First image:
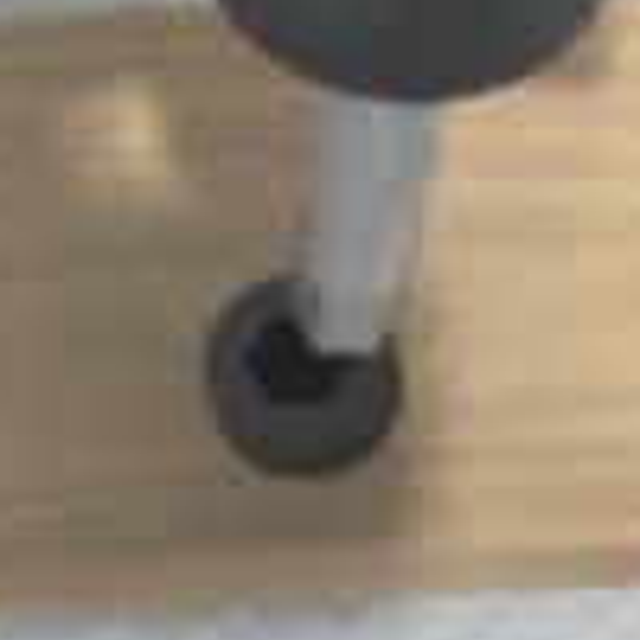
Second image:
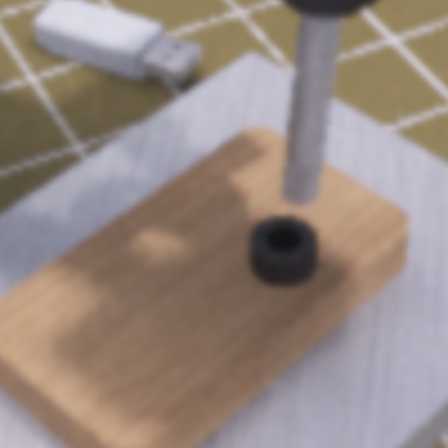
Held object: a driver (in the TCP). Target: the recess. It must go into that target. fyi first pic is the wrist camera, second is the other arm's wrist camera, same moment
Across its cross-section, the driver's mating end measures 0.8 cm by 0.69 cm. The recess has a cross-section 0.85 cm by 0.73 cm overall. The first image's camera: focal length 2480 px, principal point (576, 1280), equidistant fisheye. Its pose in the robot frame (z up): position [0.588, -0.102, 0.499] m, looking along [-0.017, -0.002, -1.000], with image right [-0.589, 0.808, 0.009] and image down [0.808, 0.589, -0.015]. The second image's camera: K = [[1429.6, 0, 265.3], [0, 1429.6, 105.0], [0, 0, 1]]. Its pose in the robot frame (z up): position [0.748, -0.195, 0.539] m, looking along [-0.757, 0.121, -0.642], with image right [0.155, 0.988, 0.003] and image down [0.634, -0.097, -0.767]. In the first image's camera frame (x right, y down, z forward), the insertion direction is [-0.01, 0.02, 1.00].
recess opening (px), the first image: (299, 359)
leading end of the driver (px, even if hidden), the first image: (346, 310)
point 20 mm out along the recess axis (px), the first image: (270, 247)
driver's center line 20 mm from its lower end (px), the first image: (367, 180)
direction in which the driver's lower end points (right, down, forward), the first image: [-0.15, 0.04, 0.99]
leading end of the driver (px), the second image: (299, 197)
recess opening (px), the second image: (284, 238)
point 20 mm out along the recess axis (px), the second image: (285, 167)
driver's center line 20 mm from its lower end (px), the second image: (308, 115)
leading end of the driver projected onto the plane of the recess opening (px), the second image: (298, 228)
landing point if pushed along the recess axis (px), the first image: (356, 358)
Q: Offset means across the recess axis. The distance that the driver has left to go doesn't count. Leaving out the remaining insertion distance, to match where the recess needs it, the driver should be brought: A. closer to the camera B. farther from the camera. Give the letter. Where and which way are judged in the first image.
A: B
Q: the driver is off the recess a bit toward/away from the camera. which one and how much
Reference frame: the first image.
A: toward, 1 mm
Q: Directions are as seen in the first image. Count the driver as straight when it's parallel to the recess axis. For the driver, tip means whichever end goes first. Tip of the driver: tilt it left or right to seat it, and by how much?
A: Right by 8°
